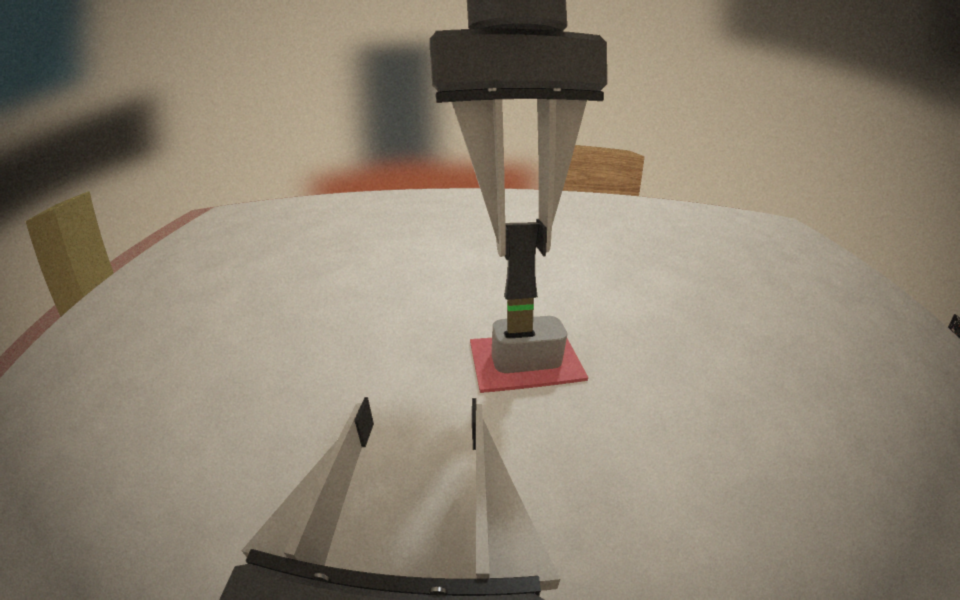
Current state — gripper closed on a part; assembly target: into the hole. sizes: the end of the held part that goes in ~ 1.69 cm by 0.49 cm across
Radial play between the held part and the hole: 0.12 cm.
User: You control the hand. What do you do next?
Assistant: Swing the part's rear end 3 degrees to the right and 9 degrees nearer to the camera, pivoting on its lower end. Then push it straight in.

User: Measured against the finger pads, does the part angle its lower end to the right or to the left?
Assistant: left

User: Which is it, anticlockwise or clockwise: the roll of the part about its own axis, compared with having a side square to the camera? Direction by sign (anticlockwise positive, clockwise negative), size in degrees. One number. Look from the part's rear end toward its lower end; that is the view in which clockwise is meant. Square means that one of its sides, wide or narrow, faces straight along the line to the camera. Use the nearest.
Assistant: 14
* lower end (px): (519, 330)
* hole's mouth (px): (519, 333)
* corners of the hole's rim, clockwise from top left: (504, 331), (532, 329), (534, 335), (506, 338)
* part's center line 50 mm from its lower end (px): (521, 257)
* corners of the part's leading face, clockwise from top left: (507, 330), (530, 328), (532, 331), (508, 333)
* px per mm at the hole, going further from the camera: 0.9
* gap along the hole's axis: 2.4 mm
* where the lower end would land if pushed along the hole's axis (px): (519, 333)
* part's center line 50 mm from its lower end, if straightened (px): (525, 262)
